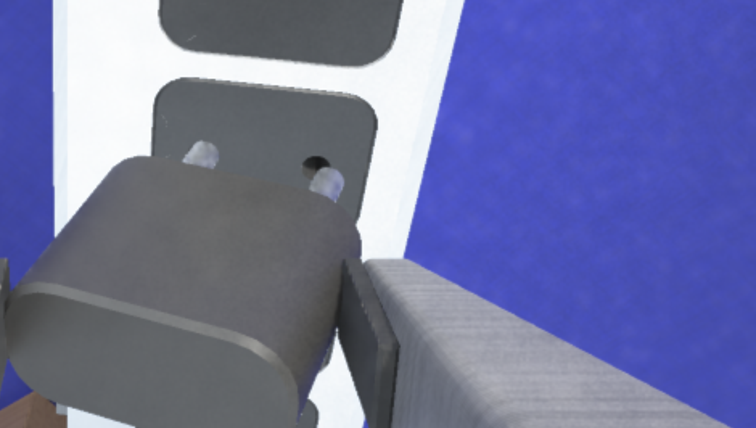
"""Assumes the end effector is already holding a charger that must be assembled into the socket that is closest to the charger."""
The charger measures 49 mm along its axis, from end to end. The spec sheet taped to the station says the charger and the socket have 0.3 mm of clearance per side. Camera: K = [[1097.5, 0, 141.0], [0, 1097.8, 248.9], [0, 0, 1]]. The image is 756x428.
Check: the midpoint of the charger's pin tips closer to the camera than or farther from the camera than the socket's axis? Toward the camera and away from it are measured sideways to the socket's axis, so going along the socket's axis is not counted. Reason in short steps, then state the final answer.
Leading end at (267, 165), socket at (258, 162)
Gap along the axis ≈ 17.5 mm
Pushed straight in, it lands at (271, 106)
Its miss has a component of 56.7 px closer to the camera
Scale that way ≈ 5.27 px/mm
Offset = 56.7 / 5.27 = 10.8 mm
Answer: closer
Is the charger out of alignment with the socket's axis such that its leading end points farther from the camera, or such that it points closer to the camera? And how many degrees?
1 degree farther
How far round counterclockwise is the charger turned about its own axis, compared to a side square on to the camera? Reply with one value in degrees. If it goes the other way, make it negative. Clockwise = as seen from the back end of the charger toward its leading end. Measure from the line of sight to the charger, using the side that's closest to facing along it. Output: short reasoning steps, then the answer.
Across its leading end, its midline runs from (193, 149) to (344, 182)
Square to the camera, that would run from (199, 125) to (335, 205)
So it's rolled about 22° counterclockwise
Answer: 22
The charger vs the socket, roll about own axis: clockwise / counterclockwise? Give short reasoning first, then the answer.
Across its leading end, its midline runs from (193, 149) to (344, 182)
Matched to the socket, that would run from (193, 146) to (343, 184)
So it's rolled about 2° counterclockwise
Answer: counterclockwise
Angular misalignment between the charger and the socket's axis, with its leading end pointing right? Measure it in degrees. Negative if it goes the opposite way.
15
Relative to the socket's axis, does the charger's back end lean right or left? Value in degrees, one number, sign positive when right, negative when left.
-15
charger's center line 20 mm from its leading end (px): (223, 238)
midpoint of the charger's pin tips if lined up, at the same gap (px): (253, 223)
